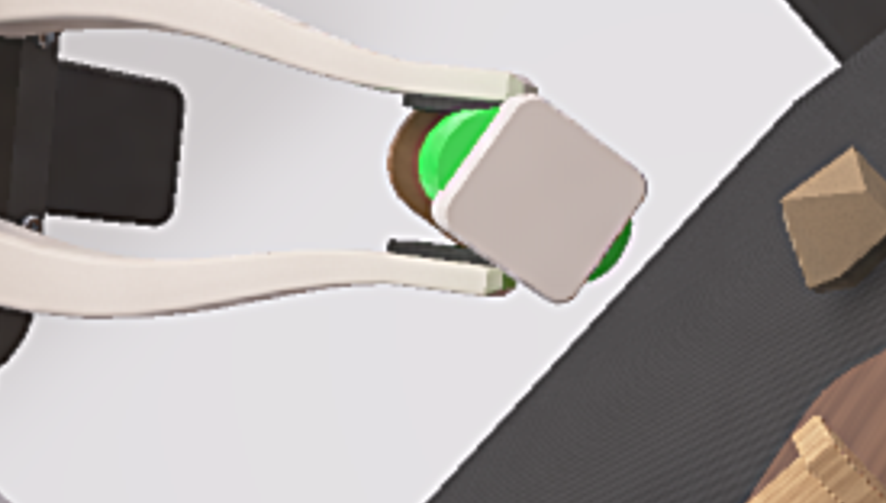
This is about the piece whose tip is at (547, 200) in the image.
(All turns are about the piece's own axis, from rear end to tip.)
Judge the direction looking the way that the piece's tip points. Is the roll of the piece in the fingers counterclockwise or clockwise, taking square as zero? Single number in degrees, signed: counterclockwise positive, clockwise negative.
29

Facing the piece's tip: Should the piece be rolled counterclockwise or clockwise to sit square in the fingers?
Counterclockwise

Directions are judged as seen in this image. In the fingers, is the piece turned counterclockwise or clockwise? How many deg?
29° clockwise
